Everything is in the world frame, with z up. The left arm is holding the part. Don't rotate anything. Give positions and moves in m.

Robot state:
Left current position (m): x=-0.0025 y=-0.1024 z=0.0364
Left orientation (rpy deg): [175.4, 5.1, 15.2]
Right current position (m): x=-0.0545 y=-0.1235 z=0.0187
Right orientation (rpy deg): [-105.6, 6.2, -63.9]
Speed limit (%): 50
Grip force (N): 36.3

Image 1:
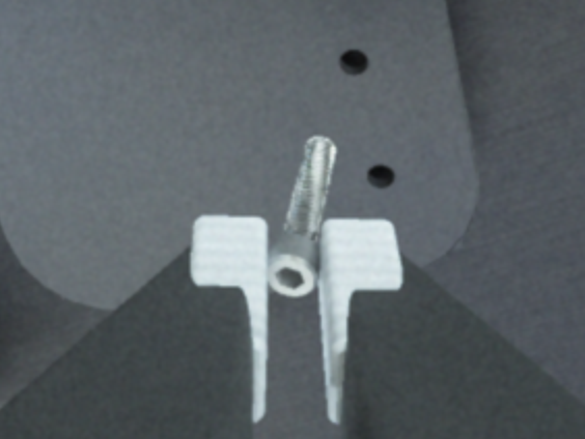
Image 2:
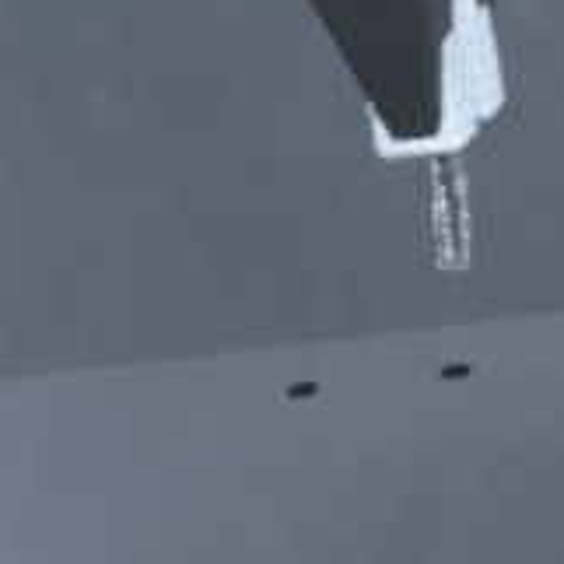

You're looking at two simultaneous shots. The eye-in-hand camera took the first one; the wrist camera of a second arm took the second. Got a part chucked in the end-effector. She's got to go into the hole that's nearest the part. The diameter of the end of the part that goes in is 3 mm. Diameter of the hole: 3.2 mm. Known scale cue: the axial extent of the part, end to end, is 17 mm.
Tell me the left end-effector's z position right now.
0.0364
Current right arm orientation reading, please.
[-105.6, 6.2, -63.9]
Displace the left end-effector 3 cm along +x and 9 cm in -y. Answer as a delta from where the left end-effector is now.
x=0.0300 y=-0.0900 z=0.0000
